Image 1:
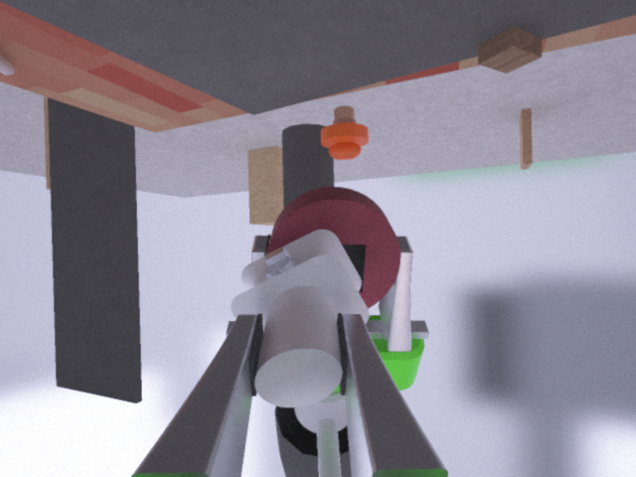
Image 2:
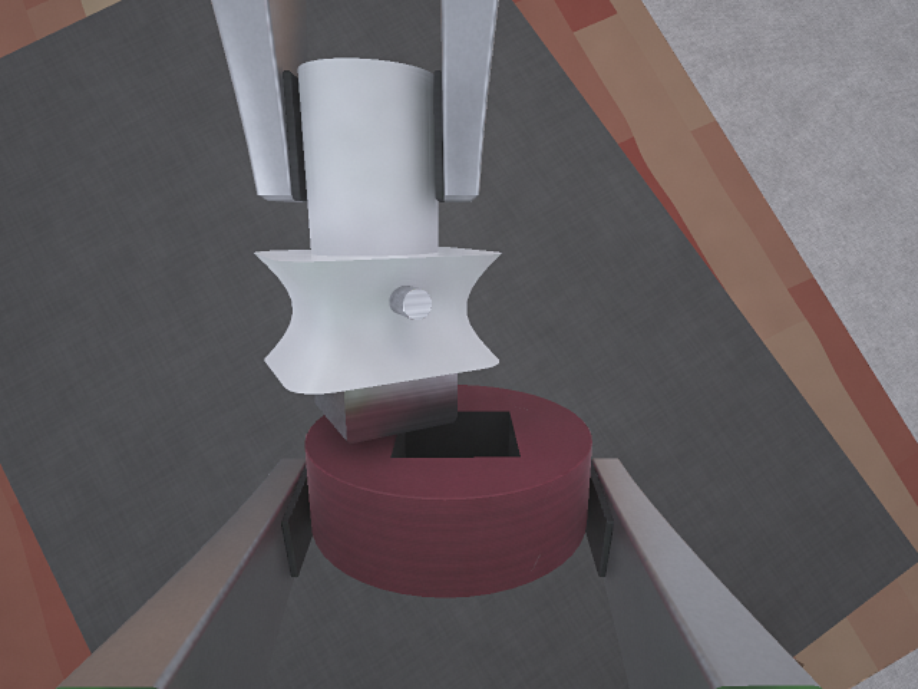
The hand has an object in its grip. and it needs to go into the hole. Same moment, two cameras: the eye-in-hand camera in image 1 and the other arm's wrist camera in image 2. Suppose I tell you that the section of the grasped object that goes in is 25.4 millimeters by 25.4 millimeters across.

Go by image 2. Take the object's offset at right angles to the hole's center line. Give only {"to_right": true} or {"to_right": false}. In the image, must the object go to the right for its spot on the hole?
{"to_right": true}
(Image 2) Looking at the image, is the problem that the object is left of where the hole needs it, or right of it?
It's left of it.
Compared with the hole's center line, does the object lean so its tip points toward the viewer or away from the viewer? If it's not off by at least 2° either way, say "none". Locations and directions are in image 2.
none
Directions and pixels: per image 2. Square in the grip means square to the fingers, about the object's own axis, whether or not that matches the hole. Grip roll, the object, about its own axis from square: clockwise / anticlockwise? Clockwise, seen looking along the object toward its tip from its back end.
anticlockwise
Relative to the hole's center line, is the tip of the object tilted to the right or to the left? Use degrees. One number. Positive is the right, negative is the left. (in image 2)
0
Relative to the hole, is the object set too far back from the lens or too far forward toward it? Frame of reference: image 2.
Too far back from the lens, 4.7 mm.
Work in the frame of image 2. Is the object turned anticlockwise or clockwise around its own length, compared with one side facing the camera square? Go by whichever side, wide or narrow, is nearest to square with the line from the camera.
anticlockwise
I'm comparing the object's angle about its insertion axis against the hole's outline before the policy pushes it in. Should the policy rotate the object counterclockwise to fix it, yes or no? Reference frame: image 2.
No.
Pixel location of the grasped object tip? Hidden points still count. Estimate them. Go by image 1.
(302, 266)
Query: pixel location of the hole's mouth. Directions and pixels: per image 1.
(337, 269)
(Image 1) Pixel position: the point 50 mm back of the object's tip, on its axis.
(300, 333)
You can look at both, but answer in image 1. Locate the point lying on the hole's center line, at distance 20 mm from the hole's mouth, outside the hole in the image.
(340, 291)
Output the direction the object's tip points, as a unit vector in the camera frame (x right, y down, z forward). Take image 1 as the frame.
[-0.03, -0.43, 0.90]
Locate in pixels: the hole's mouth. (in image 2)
(456, 431)
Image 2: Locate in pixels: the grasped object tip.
(383, 415)
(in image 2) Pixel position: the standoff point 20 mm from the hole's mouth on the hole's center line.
(456, 347)
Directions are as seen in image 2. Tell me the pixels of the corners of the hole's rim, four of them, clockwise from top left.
(404, 411), (509, 411), (520, 457), (390, 457)
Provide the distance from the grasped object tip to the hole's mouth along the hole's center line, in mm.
2.9 mm
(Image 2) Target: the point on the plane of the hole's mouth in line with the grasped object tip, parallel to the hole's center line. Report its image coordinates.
(384, 426)
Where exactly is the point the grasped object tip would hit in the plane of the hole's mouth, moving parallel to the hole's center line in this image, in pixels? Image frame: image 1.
(302, 263)
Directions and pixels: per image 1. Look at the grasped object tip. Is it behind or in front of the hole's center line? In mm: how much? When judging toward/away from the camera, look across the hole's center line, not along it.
in front, 4.3 mm
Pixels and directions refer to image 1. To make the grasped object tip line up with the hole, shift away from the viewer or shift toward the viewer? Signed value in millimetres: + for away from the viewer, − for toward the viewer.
4.3
